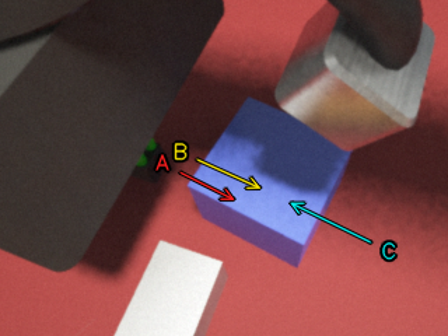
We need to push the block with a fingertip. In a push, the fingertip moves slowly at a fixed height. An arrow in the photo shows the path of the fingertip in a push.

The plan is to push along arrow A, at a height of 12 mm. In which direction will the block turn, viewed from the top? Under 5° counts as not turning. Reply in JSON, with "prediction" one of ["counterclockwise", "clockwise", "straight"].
{"prediction": "counterclockwise"}
